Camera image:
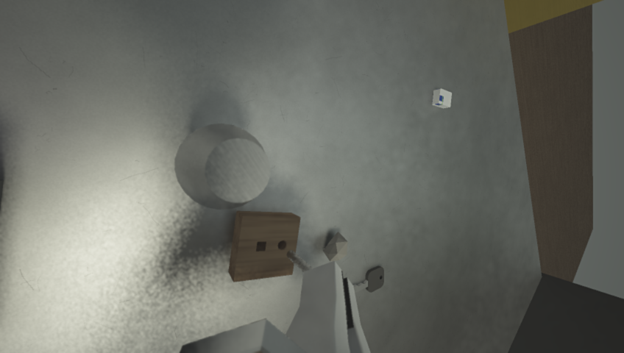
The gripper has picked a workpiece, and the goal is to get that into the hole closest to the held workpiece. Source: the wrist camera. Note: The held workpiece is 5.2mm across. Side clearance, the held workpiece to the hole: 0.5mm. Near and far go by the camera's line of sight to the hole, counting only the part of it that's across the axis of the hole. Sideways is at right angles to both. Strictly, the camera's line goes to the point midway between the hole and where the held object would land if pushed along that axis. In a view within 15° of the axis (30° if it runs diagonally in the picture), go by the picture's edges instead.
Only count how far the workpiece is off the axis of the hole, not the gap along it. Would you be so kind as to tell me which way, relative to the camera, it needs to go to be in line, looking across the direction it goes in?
Toward the camera
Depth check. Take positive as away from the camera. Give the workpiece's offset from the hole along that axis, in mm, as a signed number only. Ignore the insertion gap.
+3
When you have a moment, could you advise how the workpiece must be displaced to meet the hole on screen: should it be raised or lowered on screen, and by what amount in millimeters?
Raised, 1 mm
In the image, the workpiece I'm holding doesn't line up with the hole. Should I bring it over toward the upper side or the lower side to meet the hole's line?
upper
